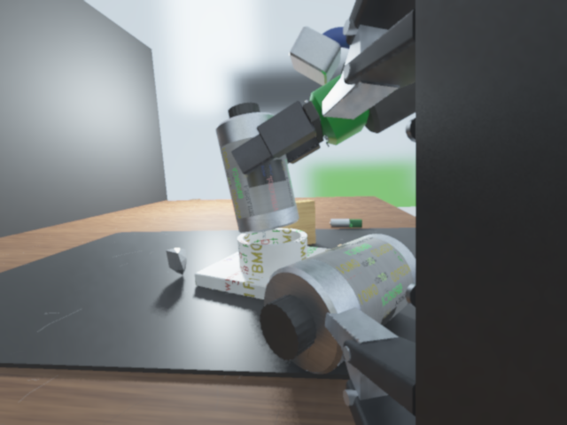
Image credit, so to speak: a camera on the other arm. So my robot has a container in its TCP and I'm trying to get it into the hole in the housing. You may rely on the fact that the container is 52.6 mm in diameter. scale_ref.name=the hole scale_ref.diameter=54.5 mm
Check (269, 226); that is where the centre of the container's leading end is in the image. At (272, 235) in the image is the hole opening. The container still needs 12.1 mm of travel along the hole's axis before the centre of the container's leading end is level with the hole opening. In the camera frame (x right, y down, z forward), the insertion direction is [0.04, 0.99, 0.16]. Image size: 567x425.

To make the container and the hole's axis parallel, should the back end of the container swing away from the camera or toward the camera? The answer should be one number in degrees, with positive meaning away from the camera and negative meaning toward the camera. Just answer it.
-5
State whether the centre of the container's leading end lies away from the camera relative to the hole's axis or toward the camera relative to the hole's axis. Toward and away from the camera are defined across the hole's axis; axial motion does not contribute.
toward
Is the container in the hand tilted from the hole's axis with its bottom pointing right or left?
right
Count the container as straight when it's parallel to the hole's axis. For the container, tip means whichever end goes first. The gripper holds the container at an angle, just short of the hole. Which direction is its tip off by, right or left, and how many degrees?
Right, 10 degrees
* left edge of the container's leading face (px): (241, 232)
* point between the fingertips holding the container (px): (252, 165)
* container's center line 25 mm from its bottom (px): (263, 198)
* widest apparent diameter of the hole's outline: 59 px
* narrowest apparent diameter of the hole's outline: 15 px
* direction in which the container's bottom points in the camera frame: [0.21, 0.97, 0.08]
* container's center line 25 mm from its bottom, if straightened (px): (268, 197)
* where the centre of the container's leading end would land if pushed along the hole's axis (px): (270, 240)
